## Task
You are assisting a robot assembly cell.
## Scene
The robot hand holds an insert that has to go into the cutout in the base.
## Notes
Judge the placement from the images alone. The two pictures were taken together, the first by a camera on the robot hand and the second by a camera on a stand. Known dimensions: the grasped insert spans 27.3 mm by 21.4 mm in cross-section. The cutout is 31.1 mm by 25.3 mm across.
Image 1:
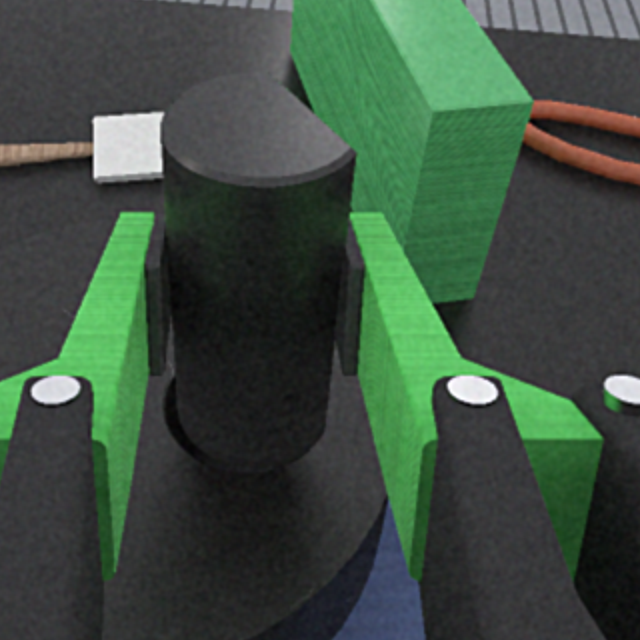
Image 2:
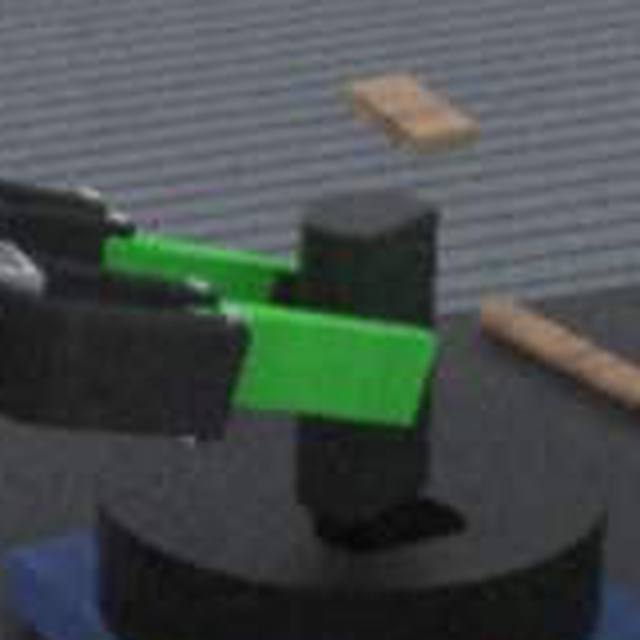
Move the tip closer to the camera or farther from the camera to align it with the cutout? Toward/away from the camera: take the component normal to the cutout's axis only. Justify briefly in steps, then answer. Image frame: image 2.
Image 2: tip at (362, 498), cutout at (389, 524)
Image 1: tip at (254, 404), cutout at (246, 400)
Let g be the gap along the axis, d the offset away from image 2's camera, and s the offset to the right in image 2
s ≈ -5.4 mm
In image 2 it looks 4.9 mm out along the axis: 0.91 g + 0.42 d = 4.9
In image 1 it looks 1.4 mm across the axis (right is positive): -0.91 d + 0.43 s = 1.4
Solving: g = 7.3 mm, d = -4.1 mm
So: Farther

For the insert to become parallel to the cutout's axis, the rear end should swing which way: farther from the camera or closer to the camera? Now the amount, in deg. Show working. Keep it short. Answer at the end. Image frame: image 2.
Tip at (362, 498)
50 mm back along its center line: (369, 260)
If it were straight, that would be at (369, 260)
The difference has a component of 0.0 px closer to the camera
At about 1.8 px/mm, that's 0.0 / 1.8 = 0.0 mm
Its rear end leans asin(0.0 / 50) = 0° that way
So: 0°

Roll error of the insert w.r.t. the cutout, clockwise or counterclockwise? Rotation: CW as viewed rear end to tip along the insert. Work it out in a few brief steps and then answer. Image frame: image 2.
Across its tip, its midline runs from (323, 485) to (403, 512)
Matched to the cutout, that would run from (336, 480) to (389, 517)
So it's rolled about 21° counterclockwise
So: Counterclockwise
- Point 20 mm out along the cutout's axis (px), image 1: (247, 327)
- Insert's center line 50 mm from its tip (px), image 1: (260, 180)
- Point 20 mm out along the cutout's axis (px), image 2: (392, 432)
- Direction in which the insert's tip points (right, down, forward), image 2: [0.00, 0.93, 0.37]
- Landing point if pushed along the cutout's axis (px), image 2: (361, 531)
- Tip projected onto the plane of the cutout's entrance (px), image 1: (253, 429)
